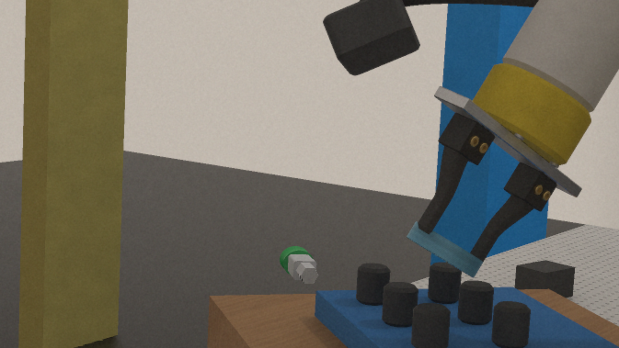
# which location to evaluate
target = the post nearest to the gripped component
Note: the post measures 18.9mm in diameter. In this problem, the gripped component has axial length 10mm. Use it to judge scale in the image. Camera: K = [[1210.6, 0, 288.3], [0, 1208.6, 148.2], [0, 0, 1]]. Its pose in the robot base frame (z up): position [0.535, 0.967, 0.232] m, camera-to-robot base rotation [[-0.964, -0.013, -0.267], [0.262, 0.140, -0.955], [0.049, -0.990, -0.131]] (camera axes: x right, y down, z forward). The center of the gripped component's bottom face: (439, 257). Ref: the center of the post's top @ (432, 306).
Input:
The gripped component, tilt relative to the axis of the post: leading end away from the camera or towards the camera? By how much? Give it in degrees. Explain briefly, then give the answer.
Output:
If it were straight, the gripped component would be seen about 78° from end-on
It's seen about 90° from end-on
Its back end leans 90 - 78 = 12° away from the camera, so its leading end points towards the camera
Final answer: 12° towards
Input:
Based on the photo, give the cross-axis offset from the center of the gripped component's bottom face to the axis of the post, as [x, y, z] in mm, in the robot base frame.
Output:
[2.4, 0.1, 0.0]
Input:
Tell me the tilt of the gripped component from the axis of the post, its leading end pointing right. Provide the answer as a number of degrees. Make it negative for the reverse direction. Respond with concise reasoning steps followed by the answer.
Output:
Leading end at (439, 257)
10 mm back along its center line: (449, 240)
If it were straight, that would be at (441, 238)
The difference has a component of 9.1 px right
At about 2.0 px/mm, that's 9.1 / 2.0 = 4.6 mm
Its back end leans asin(4.6 / 10) = 27° that way, so its leading end points left
Final answer: -27
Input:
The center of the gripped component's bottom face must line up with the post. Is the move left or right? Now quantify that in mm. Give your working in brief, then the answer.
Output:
Leading end at (439, 257), post at (432, 306)
Gap along the axis ≈ 25.5 mm
Pushed straight on, it lands at (436, 306)
Its miss has a component of 4.3 px right
Scale that way ≈ 1.98 px/mm
Offset = 4.3 / 1.98 = 2.2 mm
Final answer: 2.2 mm left
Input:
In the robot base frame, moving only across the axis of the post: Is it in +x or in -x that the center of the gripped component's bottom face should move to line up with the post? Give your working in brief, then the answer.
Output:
Move right ≈ -2.2 mm, along [-0.92, 0.39, 0.00]
Move away from the camera ≈ -1.0 mm, along [-0.39, -0.92, 0.00]
x: -2.2 × -0.92 + -1.0 × -0.39 = 2.4 mm
Final answer: +x
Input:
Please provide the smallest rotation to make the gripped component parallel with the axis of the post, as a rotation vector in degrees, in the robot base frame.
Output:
[0, 30, 0]
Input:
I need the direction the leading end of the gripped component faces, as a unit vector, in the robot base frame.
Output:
[0.50, 0.00, -0.87]
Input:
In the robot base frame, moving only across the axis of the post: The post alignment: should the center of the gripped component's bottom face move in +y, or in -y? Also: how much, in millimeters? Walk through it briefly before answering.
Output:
Move right ≈ -2.2 mm, along [-0.92, 0.39, 0.00]
Move away from the camera ≈ -1.0 mm, along [-0.39, -0.92, 0.00]
y: -2.2 × 0.39 + -1.0 × -0.92 = 0.1 mm
Final answer: 0.1 mm +y
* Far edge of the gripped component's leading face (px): (436, 255)
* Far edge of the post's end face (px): (432, 303)
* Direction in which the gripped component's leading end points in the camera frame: [-0.52, 0.85, -0.02]
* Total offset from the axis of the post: 2.4 mm
